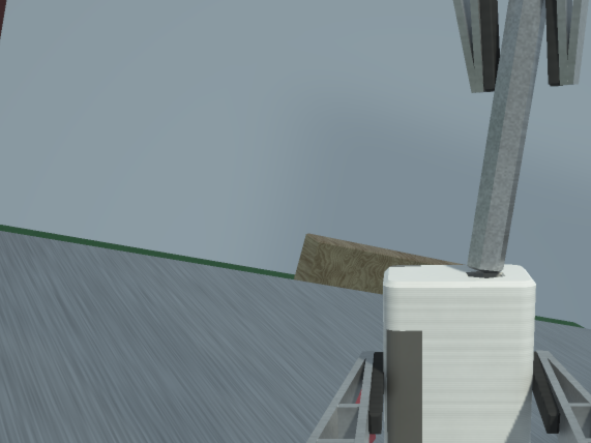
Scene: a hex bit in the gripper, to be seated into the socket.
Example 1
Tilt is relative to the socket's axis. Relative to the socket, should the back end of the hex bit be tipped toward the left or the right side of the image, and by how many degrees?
Toward the left side, 8 degrees

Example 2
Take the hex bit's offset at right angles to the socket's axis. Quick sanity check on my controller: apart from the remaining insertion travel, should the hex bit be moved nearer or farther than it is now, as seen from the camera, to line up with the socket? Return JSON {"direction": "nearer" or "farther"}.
{"direction": "nearer"}
